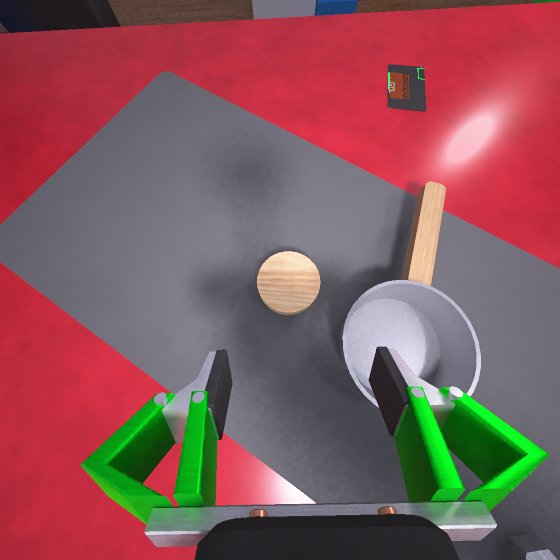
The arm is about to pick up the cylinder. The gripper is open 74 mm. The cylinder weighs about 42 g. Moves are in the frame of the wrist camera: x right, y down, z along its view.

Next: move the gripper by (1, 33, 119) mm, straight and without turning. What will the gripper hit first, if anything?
The pan

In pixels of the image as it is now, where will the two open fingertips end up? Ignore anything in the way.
(255, 356) and (327, 354)

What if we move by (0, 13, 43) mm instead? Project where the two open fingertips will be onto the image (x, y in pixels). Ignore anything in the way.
(242, 362) and (348, 360)

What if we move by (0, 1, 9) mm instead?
(233, 363) and (365, 360)

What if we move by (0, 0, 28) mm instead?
(239, 350) and (354, 348)

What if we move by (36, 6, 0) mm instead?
(298, 377) and (440, 374)
